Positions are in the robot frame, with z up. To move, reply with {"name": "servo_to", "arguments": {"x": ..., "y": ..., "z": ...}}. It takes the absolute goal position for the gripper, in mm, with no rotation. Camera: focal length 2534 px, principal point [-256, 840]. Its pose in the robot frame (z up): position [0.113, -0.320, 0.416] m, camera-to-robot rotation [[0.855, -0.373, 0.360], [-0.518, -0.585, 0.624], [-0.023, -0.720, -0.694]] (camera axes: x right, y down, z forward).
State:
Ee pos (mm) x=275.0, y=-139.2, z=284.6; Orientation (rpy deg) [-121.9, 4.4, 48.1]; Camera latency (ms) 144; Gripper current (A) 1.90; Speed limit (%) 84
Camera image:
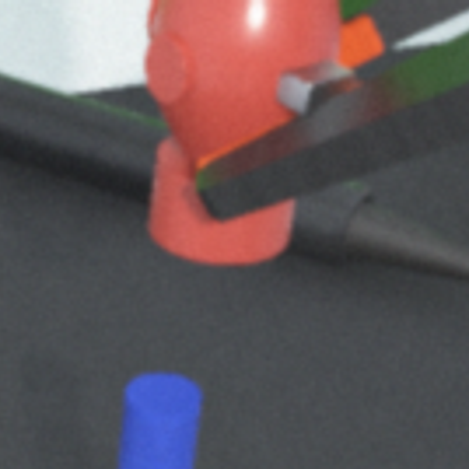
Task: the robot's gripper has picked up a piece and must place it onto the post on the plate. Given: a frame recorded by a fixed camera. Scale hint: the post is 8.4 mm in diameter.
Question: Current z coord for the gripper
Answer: 284.6
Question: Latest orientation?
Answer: [-121.9, 4.4, 48.1]
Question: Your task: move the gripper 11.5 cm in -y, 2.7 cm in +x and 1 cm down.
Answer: {"name": "servo_to", "arguments": {"x": 302.0, "y": -254.2, "z": 274.6}}
